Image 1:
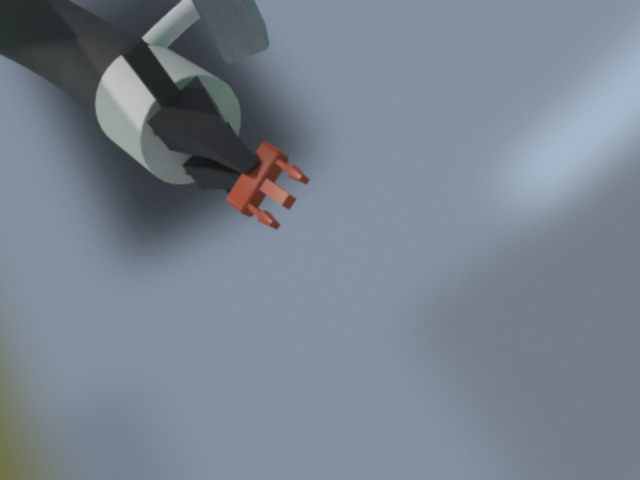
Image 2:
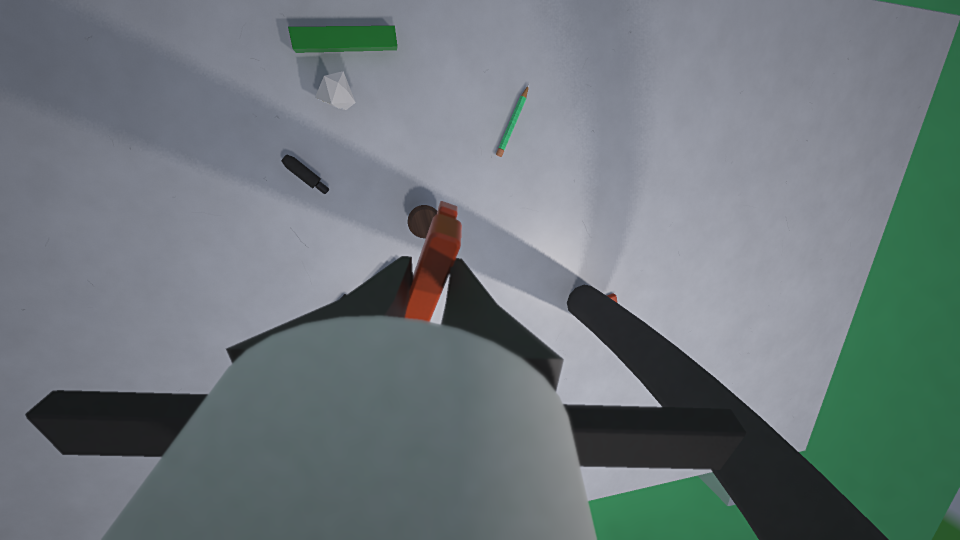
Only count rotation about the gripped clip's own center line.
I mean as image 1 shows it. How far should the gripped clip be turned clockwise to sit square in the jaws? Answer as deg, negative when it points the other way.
19
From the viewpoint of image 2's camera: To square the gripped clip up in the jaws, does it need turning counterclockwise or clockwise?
counterclockwise
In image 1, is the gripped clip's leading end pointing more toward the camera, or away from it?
toward
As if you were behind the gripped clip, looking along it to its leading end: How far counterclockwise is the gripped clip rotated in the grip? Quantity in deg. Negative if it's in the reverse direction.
-19
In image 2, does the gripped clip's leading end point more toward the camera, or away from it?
away
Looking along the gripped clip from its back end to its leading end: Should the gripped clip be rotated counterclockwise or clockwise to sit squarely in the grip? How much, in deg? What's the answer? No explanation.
19 degrees counterclockwise
